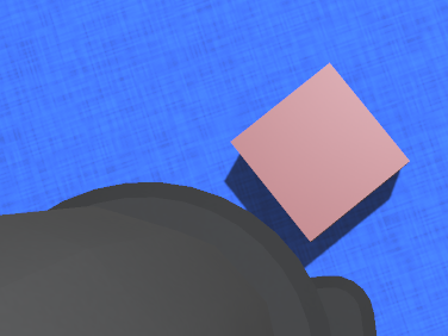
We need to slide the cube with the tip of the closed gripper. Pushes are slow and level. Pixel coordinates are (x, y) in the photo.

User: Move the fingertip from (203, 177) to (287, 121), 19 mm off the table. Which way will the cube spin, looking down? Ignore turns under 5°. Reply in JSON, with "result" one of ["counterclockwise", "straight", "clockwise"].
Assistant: {"result": "clockwise"}
